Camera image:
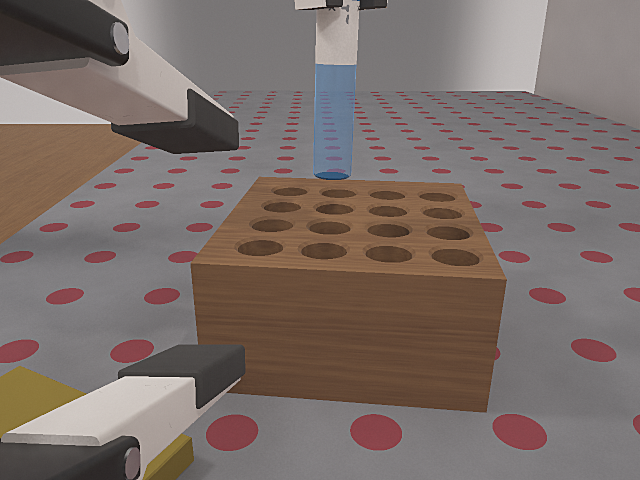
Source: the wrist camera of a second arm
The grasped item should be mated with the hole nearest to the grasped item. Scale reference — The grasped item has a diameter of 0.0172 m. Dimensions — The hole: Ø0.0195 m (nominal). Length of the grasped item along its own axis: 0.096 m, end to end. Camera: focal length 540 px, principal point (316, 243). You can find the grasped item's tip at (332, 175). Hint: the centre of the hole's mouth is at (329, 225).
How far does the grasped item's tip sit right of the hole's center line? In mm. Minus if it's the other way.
+1

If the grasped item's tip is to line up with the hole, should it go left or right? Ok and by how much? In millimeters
Left, 1 mm

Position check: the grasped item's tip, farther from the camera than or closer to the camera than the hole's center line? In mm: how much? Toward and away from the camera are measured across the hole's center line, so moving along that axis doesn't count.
Closer, 1 mm

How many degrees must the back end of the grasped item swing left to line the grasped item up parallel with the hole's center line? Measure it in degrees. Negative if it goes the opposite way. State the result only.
+1

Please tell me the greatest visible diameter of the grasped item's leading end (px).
34 px

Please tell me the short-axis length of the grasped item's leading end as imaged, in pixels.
8 px

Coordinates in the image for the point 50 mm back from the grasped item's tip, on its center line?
(336, 59)

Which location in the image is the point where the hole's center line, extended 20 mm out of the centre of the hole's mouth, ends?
(330, 184)

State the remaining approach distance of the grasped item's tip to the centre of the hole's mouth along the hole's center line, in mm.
24 mm

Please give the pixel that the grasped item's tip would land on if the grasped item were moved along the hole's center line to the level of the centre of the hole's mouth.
(331, 226)

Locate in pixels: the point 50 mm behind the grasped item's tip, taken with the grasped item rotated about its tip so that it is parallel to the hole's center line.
(333, 59)
